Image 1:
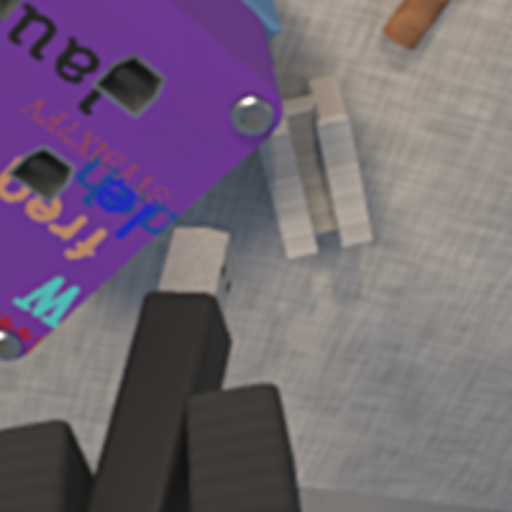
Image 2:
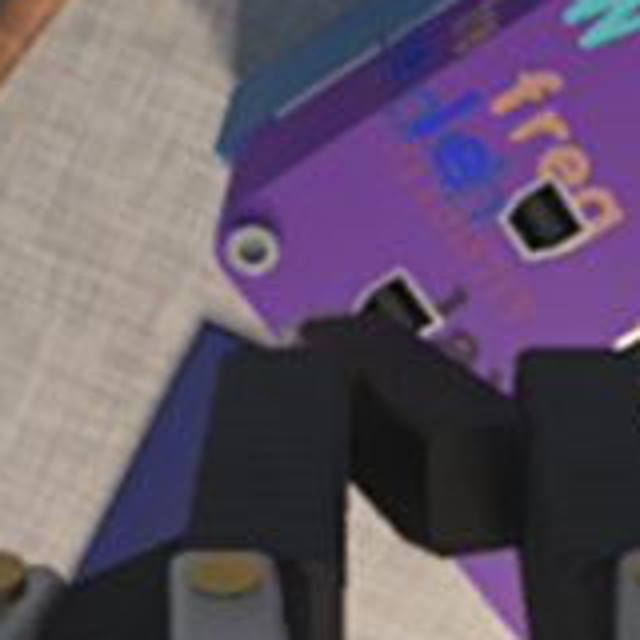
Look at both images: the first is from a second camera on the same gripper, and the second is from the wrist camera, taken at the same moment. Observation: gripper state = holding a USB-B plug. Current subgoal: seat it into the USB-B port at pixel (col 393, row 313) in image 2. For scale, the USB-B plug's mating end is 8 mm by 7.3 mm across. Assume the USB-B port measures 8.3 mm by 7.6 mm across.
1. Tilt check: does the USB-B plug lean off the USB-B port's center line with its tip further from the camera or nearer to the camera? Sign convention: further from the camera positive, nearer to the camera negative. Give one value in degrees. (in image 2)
13

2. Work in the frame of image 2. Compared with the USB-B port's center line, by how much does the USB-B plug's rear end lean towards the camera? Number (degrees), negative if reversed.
13
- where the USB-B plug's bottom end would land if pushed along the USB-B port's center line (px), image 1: (199, 129)
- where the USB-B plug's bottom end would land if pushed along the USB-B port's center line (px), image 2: (325, 234)
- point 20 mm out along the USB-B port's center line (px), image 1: (129, 148)

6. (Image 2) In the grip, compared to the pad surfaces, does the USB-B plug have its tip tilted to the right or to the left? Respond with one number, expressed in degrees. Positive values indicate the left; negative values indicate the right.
17

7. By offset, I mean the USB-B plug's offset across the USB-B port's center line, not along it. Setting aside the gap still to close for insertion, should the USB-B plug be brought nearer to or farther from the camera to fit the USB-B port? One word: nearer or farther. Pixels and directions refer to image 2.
farther

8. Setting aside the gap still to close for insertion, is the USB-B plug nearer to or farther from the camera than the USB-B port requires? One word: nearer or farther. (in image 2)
nearer
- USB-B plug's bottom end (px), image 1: (208, 245)
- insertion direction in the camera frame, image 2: [0.01, -0.46, 0.89]
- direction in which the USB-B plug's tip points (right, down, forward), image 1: [0.20, -0.86, 0.47]
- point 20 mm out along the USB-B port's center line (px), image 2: (395, 385)
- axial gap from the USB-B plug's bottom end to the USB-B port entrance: 0.032 m
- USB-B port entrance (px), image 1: (132, 83)
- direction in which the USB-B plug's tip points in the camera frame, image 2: [-0.28, -0.24, 0.93]
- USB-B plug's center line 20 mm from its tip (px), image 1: (177, 368)
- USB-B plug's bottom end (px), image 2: (316, 346)
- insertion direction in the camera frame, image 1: [-0.05, -0.72, 0.69]

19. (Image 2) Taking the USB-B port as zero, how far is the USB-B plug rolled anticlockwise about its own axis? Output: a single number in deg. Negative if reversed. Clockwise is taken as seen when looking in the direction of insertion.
-34

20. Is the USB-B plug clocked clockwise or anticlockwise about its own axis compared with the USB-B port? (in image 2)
clockwise
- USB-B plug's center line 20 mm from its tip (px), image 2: (370, 393)

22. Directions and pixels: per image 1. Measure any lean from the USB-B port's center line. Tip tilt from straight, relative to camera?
16° toward the camera.

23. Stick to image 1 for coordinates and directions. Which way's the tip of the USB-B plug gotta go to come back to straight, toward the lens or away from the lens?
Away
